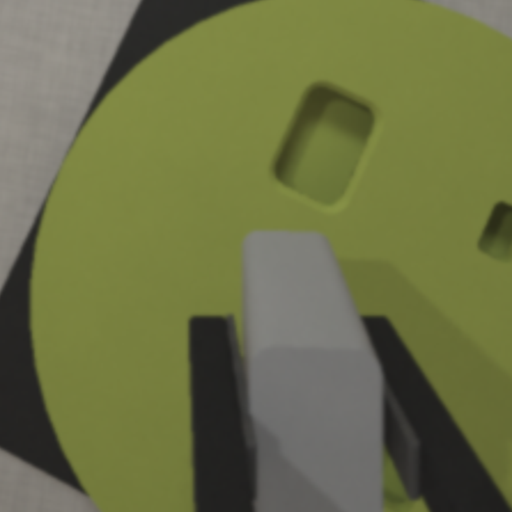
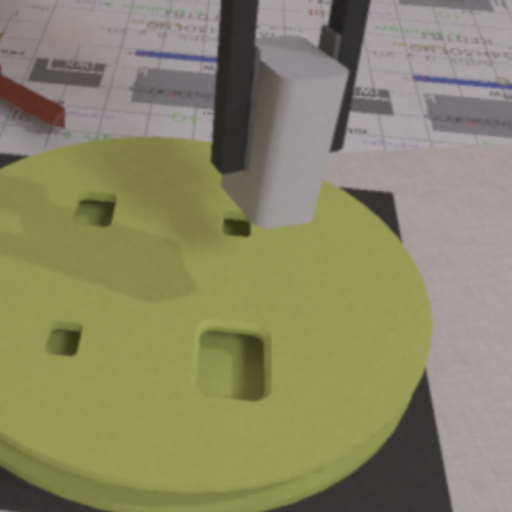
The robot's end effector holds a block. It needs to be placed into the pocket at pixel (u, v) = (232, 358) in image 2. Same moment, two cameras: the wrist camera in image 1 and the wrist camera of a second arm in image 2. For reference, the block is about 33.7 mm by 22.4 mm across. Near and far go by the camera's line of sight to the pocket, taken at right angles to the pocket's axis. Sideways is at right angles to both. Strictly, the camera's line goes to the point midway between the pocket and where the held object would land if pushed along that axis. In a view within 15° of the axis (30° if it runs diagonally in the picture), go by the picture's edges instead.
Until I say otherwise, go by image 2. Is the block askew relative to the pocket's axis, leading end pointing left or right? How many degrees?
Right, 1 degree
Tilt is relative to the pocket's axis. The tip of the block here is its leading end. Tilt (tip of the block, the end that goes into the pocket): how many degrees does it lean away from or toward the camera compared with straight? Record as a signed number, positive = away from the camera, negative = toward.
-5°
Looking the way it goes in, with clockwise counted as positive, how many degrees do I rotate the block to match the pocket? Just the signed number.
+26
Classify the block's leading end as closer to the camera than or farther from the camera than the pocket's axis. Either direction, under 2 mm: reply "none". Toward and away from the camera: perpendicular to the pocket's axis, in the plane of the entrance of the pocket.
Farther
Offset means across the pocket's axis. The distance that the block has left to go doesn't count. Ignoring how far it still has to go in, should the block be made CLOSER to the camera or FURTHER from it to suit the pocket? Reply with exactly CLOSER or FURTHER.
CLOSER
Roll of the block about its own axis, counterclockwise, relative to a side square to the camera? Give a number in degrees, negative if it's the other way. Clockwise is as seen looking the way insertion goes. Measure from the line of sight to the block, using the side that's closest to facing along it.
+32
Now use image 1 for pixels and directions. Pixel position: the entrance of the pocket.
(326, 146)
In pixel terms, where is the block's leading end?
(286, 297)
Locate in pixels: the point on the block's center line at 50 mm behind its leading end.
(315, 444)
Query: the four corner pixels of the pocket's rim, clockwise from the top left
(315, 81), (382, 113), (337, 213), (269, 179)
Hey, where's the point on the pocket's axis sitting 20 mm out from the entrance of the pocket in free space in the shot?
(339, 158)
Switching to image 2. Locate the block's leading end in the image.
(265, 200)
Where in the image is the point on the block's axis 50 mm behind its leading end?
(293, 57)
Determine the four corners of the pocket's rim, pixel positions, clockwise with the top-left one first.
(201, 320), (265, 328), (266, 399), (196, 390)
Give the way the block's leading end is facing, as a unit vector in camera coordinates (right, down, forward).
[-0.03, 0.74, 0.67]
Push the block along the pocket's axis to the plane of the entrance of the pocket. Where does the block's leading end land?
(245, 294)
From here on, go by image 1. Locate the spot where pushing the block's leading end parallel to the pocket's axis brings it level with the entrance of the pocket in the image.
(268, 240)
